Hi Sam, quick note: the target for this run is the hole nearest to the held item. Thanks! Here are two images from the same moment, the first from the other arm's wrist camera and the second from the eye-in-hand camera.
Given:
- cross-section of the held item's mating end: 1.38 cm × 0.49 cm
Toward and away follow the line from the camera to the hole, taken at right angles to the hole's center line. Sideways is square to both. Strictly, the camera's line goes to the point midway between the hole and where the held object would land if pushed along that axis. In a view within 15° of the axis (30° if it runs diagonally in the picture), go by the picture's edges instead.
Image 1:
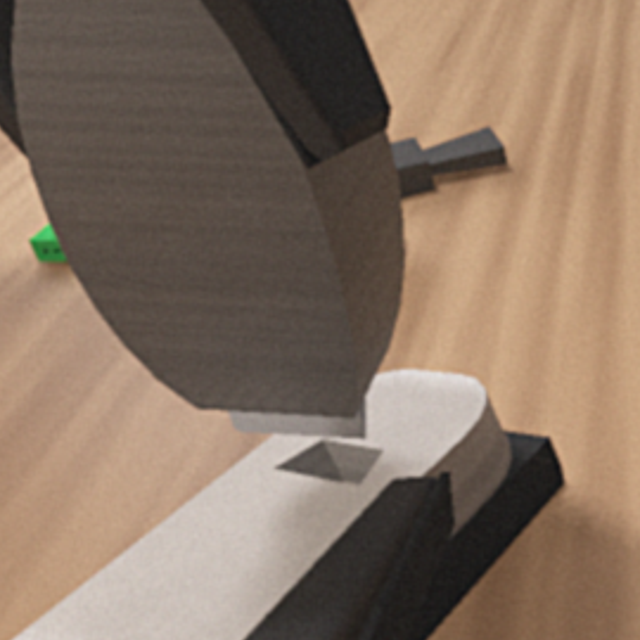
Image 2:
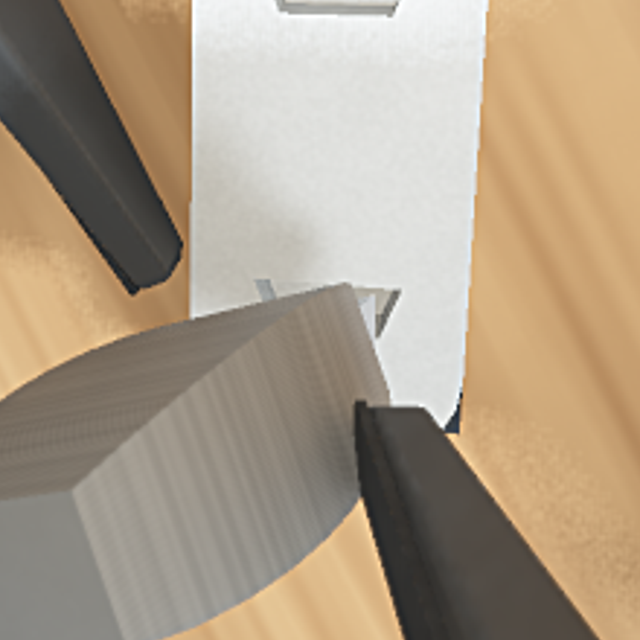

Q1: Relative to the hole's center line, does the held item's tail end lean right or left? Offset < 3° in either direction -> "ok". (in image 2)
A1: Left

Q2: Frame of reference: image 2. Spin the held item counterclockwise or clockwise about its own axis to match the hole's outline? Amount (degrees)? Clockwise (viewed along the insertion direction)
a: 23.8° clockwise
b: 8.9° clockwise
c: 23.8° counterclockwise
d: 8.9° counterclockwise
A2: a

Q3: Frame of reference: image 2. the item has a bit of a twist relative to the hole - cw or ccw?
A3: ccw

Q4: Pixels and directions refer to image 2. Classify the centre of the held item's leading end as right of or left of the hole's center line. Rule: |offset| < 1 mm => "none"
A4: none

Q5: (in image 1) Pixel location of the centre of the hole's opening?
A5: (333, 460)

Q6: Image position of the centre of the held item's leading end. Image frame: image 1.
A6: (311, 418)

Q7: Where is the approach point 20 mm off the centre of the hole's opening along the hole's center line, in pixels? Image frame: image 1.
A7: (248, 298)

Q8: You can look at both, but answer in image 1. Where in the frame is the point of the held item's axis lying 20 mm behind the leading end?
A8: (259, 265)

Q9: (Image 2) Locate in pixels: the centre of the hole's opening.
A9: (326, 309)

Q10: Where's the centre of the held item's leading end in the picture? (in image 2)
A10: (321, 332)

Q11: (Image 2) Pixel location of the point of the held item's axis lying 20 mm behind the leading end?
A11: (220, 411)

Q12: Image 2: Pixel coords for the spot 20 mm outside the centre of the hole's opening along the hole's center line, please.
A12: (306, 405)

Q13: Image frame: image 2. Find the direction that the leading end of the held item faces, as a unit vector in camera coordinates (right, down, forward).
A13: [0.54, -0.17, 0.82]

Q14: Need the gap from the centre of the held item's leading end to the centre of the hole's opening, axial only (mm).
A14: 5.5

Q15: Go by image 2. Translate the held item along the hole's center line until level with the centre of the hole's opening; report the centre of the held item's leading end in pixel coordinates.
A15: (325, 309)

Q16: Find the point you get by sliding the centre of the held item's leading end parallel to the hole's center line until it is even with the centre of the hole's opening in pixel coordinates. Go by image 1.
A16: (333, 460)
